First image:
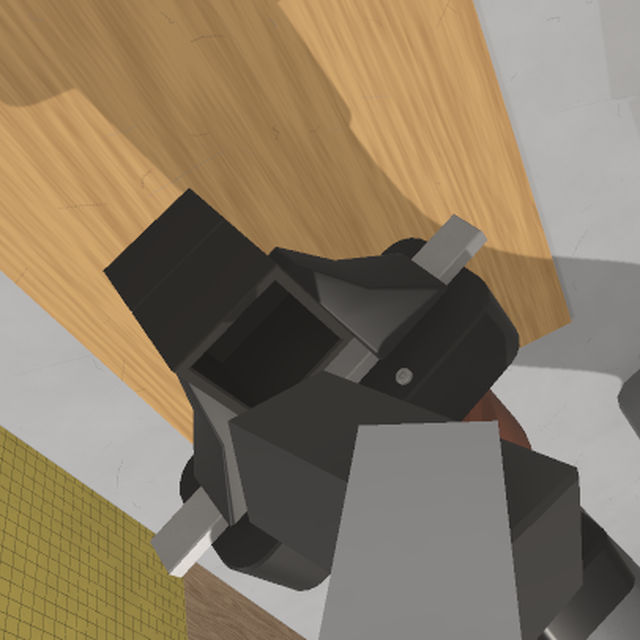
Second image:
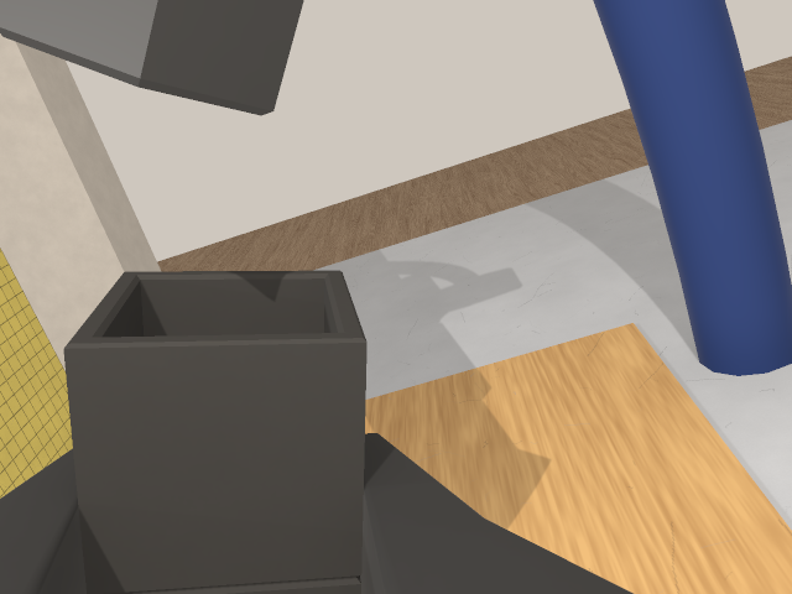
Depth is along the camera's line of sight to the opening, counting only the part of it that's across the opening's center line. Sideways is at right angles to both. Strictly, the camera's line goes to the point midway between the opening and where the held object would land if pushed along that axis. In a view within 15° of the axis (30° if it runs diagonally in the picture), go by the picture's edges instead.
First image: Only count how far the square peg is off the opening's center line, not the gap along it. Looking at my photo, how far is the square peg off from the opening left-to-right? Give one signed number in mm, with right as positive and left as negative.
-9.9 mm

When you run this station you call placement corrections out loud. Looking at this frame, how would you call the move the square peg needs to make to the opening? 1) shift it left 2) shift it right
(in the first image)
2

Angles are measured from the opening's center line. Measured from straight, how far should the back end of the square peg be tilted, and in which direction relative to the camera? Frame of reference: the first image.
2.1°, away from the camera

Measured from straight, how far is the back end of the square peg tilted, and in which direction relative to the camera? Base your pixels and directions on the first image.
2.1°, toward the camera

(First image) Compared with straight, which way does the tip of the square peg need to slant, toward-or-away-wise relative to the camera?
Toward the camera

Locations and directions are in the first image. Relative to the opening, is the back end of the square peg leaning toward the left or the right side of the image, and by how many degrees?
Toward the right side, 15.8 degrees

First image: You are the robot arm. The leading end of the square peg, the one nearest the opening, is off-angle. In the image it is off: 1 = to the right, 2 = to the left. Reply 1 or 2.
2

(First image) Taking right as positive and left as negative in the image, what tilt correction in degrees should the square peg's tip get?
15.8°
